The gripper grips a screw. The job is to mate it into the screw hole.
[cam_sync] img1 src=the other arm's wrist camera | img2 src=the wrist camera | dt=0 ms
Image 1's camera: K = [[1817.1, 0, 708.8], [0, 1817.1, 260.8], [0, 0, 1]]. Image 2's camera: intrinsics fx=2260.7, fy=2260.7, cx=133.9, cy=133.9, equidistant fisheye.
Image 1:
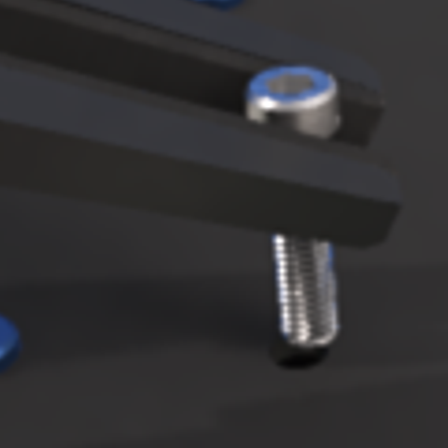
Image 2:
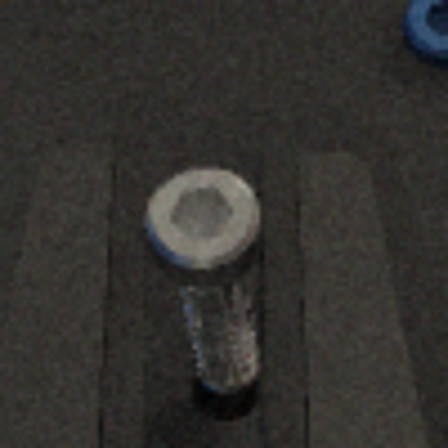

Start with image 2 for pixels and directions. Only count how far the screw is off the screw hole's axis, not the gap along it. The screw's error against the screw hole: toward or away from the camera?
Away
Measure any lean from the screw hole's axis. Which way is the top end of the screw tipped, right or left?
It's tipped left.
